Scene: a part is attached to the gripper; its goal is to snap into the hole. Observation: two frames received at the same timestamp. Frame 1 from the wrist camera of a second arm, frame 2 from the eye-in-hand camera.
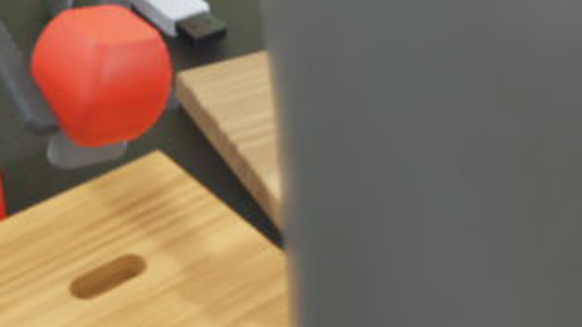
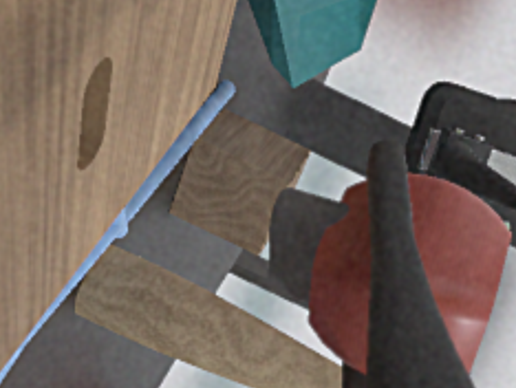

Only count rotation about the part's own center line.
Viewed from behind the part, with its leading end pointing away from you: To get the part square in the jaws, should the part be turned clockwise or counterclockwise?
clockwise

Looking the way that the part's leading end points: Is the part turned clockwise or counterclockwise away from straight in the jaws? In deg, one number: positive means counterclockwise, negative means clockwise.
4.8

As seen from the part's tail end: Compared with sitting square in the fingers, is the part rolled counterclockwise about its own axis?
yes

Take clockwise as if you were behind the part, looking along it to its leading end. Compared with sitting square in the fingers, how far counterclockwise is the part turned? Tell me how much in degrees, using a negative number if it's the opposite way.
4.8
